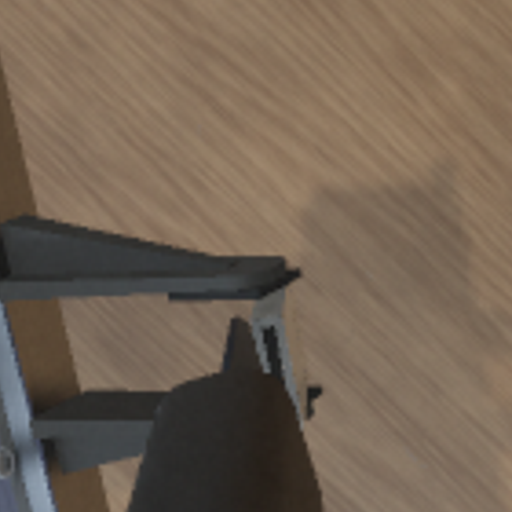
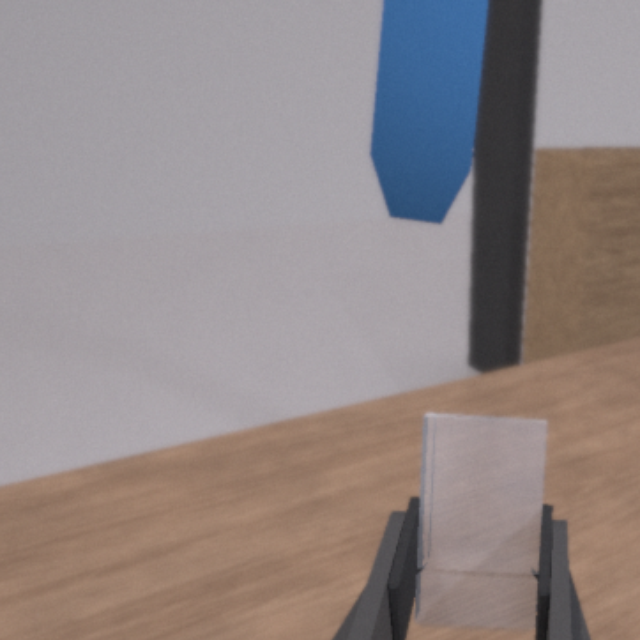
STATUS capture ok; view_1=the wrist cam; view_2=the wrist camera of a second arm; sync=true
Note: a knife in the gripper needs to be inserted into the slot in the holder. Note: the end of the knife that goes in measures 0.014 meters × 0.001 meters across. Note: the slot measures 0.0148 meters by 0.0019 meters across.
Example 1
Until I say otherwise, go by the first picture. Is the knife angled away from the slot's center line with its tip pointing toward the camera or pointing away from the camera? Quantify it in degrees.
3° toward
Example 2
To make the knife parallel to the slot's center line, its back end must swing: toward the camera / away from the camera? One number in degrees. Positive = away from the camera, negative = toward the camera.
-3
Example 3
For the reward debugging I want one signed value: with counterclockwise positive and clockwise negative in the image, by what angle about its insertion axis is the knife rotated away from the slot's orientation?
6°
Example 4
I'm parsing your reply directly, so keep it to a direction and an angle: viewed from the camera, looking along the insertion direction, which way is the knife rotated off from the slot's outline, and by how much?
counterclockwise 6°
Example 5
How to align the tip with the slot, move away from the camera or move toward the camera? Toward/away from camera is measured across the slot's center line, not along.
away
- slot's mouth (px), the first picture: (277, 376)
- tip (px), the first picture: (255, 350)
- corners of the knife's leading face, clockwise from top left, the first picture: (244, 323), (248, 322), (265, 376), (261, 377)
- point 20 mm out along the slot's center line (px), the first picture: (271, 419)
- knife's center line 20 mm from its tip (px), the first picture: (247, 406)
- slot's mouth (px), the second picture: (486, 417)
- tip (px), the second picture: (415, 220)
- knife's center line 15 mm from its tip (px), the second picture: (426, 111)
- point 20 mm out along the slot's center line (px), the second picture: (494, 277)
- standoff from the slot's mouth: 27 mm
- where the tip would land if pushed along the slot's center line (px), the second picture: (407, 412)
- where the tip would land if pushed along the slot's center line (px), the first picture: (265, 298)
